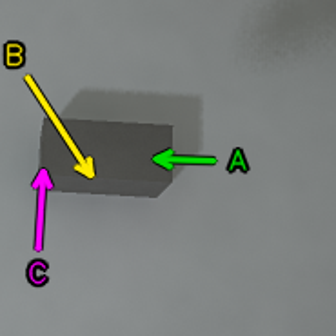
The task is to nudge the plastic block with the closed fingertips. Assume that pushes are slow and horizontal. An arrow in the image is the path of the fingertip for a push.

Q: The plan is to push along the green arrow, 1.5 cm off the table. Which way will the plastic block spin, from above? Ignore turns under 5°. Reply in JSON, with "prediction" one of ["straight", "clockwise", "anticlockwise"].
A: {"prediction": "straight"}
